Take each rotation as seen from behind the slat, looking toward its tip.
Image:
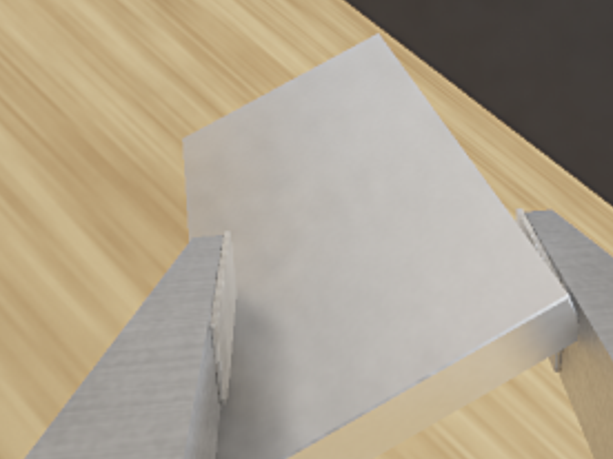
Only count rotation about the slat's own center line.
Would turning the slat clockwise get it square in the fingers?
yes

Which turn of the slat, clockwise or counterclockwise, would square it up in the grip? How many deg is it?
clockwise, 23°
